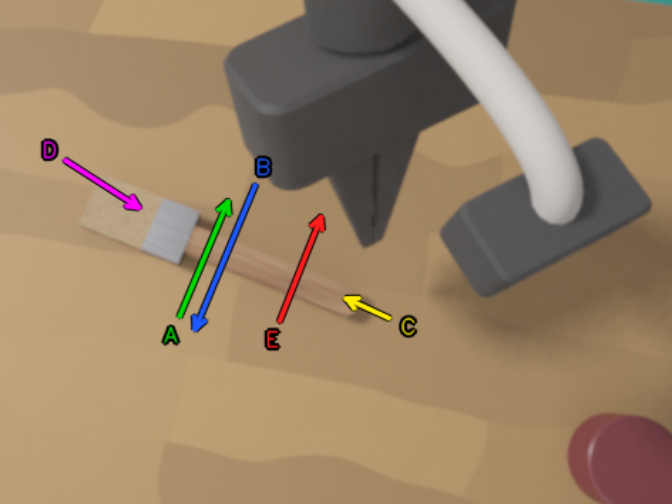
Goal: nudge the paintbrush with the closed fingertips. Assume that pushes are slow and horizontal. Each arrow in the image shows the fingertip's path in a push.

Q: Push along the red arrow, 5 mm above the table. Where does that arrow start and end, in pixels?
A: From [279, 321] to [321, 217]

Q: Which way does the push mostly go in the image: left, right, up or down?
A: up

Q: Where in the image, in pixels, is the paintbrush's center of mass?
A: [200, 244]

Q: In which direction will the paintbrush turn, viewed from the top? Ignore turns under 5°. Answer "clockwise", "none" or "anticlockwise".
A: anticlockwise
